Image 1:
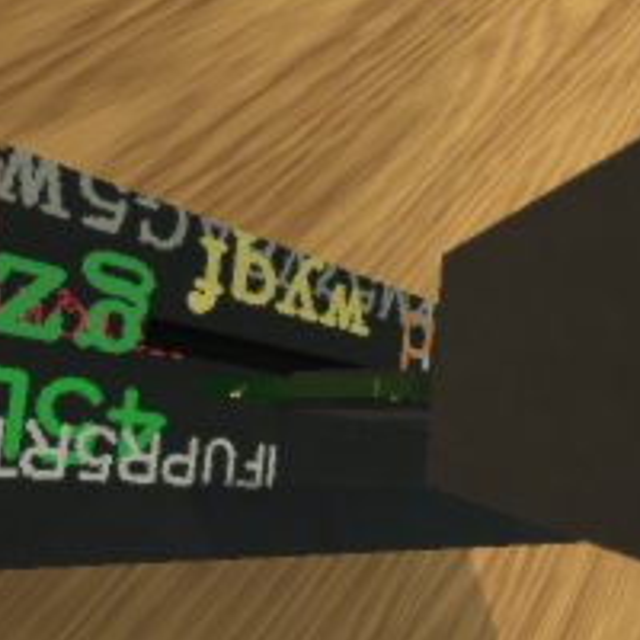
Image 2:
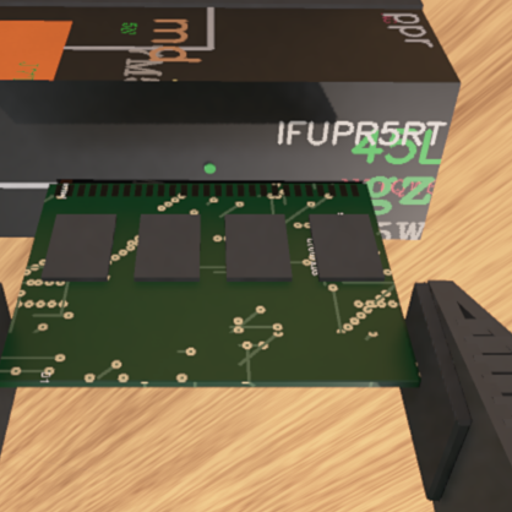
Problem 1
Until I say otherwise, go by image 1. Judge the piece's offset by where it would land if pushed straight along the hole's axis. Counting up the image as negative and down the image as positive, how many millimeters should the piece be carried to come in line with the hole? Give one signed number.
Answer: -5.3 mm

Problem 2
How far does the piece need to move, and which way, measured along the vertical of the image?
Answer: 5.3 mm toward the top
